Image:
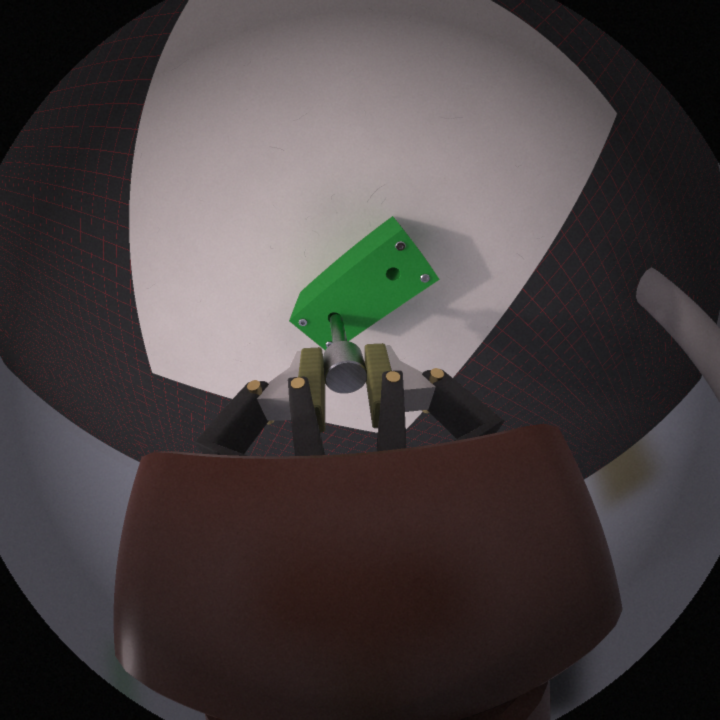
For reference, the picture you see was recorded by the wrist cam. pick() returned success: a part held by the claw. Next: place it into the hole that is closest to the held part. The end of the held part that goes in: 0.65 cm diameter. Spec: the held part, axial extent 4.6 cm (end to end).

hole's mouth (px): (334, 318)
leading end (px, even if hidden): (336, 319)
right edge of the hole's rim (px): (340, 318)
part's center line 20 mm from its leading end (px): (339, 340)
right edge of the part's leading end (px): (341, 319)
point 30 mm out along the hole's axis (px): (329, 357)
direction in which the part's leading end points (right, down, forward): [-0.16, -0.60, 0.79]
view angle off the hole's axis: 33°
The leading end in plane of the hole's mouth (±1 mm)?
yes
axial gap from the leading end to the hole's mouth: 0.6 mm
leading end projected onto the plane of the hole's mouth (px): (336, 318)
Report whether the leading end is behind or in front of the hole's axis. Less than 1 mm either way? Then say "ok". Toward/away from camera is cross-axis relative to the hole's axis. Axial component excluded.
ok
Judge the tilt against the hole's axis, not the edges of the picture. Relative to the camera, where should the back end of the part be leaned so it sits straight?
Away from the camera
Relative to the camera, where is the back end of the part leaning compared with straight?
Toward the camera
